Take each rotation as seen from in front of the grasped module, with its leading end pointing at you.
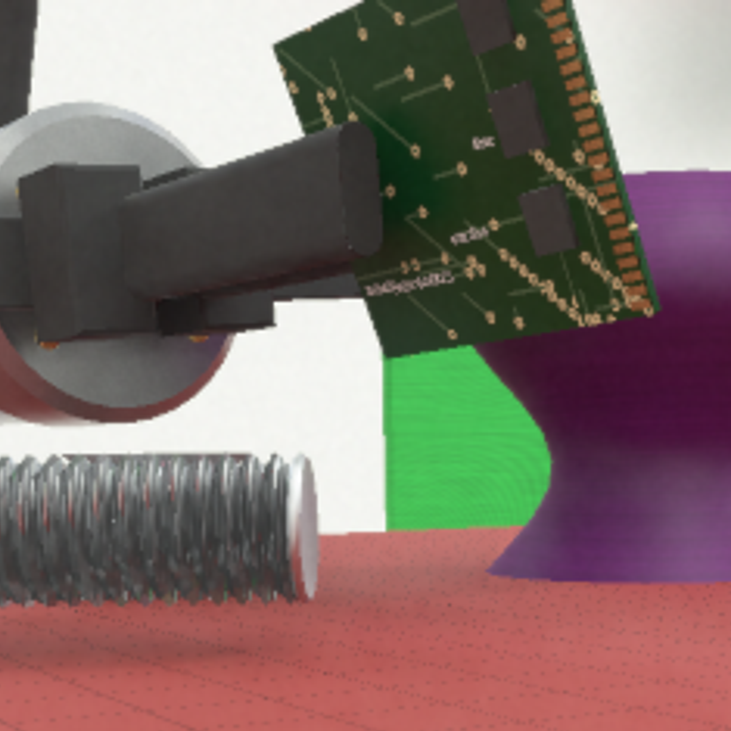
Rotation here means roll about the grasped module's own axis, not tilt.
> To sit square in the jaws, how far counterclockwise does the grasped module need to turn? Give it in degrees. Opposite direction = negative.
-18.1
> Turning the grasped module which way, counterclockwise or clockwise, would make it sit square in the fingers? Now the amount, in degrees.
18.1 degrees clockwise
